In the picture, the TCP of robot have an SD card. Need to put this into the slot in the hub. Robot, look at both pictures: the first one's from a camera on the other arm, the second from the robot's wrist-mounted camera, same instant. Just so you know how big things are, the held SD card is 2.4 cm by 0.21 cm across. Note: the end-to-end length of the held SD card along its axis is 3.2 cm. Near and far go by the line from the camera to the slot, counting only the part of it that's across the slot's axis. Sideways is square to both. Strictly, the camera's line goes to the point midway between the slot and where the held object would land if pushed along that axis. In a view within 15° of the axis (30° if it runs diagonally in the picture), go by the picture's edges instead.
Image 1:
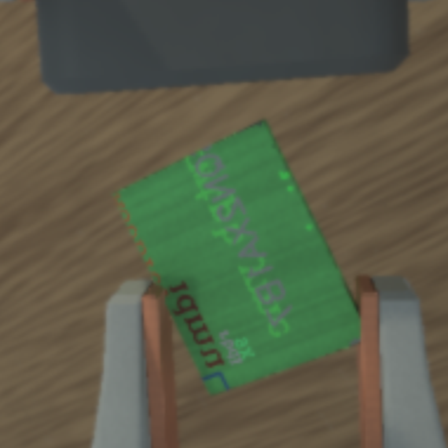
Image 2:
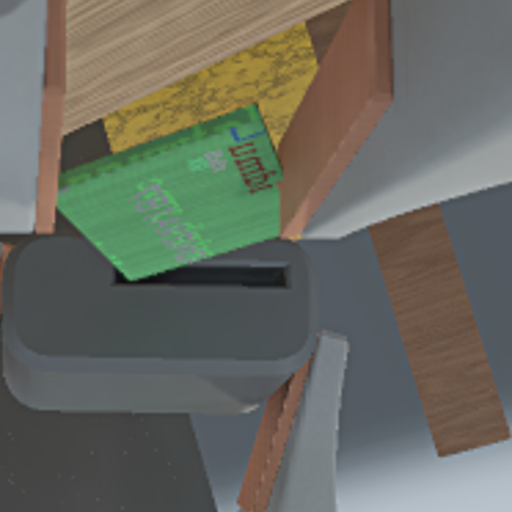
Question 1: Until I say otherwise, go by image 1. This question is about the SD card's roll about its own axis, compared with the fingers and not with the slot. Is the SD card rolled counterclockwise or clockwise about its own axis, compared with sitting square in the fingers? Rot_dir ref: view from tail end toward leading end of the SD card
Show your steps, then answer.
Across its leading end, its midline runs from (114, 192) to (263, 118)
Square in the fingers, that would run from (109, 194) to (265, 118)
So it's rolled about 11° counterclockwise
So: Counterclockwise
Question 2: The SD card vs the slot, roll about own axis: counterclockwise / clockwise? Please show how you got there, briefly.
Across its leading end, its midline runs from (114, 192) to (263, 118)
Matched to the slot, that would run from (109, 194) to (265, 118)
So it's rolled about 11° counterclockwise
So: Counterclockwise
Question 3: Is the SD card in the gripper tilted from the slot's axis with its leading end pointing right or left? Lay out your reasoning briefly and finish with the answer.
Leading end at (185, 157)
30 mm back along its center line: (282, 353)
If it were straight, that would be at (197, 368)
The difference has a component of 84.7 px right
At about 7.26 px/mm, that's 84.7 / 7.26 = 11.7 mm
Its tail end leans asin(11.7 / 30) = 23° that way, so its leading end points left
So: Left
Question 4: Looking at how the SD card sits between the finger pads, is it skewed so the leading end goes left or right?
Left
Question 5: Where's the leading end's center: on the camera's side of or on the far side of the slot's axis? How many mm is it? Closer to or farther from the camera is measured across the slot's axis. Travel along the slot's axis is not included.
0.0 mm
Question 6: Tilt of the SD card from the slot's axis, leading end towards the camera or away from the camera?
Away
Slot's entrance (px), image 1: (181, 86)
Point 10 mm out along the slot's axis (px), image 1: (185, 159)
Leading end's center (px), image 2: (213, 248)
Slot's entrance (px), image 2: (200, 273)
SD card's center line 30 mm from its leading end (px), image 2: (151, 158)
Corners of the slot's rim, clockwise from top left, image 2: (114, 262), (286, 265), (286, 284), (114, 281)
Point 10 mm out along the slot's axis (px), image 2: (213, 247)
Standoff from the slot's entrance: 9.7 mm
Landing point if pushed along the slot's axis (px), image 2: (200, 273)
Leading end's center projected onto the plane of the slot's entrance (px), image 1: (181, 86)
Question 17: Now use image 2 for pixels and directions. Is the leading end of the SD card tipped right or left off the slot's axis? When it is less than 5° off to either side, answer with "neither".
Right
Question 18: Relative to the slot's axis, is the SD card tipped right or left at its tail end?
Left
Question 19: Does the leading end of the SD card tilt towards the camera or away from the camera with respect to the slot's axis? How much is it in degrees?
Away, 12°
